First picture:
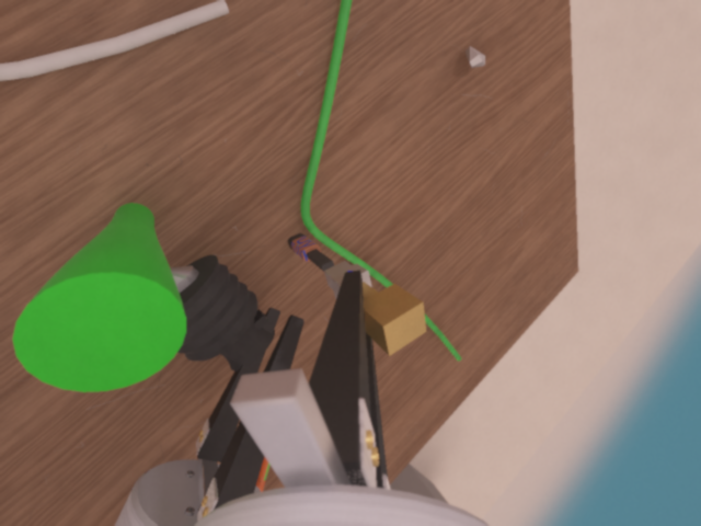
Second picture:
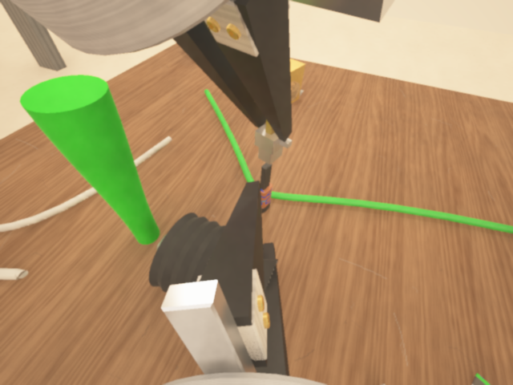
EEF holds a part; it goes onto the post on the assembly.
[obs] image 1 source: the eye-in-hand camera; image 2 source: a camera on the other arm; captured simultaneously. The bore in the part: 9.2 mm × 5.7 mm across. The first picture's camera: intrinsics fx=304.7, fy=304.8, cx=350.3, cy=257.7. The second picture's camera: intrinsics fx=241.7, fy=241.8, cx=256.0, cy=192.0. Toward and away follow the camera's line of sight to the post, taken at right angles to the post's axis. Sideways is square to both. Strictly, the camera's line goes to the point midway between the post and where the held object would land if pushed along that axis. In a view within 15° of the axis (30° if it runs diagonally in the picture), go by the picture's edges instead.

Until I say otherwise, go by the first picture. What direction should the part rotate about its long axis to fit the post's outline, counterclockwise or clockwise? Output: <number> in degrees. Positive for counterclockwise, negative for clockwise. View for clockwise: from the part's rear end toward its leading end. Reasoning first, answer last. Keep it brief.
Across its leading end, its midline runs from [326, 278] to [347, 268]
Matched to the post, that would run from [326, 278] to [347, 268]
So it's rolled about 0°
So: 0
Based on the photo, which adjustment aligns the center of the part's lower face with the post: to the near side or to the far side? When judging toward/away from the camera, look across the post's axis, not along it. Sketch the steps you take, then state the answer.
The first picture: leading end at [336, 273], post at [328, 266]
The second picture: leading end at [270, 156], post at [266, 165]
Let g be the gap along the axis, d the offset away from the first picture's camera, and s the offset downward in the first picture
s ≈ 0.1 mm
In the first picture it looks 6.9 mm out along the axis: 0.58 g + 0.82 d = 6.9
In the second picture it looks 6.8 mm out along the axis: 0.73 g - 0.06 d - 0.68 s = 6.8
Solving: g = 9.5 mm, d = 1.7 mm
So: near side
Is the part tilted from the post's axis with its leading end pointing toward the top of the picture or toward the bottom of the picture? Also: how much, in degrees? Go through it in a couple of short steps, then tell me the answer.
Leading end at [336, 273]
50 mm back along its center line: [385, 312]
If it were straight, that would be at [385, 312]
The difference has a component of 0.1 px toward the bottom of the picture
At about 2.06 px/mm, that's 0.1 / 2.06 = 0.0 mm
Its rear end leans asin(0.0 / 50) = 0° that way
So: 0°
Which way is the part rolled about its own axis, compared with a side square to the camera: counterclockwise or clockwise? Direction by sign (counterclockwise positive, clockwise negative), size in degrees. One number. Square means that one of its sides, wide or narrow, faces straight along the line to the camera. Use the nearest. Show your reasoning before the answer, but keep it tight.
Across its leading end, its midline runs from [326, 278] to [347, 268]
Square to the camera, that would run from [329, 283] to [344, 263]
So it's rolled about 30° clockwise
So: -30
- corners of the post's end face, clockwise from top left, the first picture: [321, 265], [332, 260], [334, 266], [323, 272]
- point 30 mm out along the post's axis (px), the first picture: [352, 285]
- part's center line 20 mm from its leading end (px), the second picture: [272, 134]
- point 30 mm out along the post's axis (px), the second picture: [270, 133]
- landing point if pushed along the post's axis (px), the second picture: [268, 165]
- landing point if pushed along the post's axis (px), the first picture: [329, 267]
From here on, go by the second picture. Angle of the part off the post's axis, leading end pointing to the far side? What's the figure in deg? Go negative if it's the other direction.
0
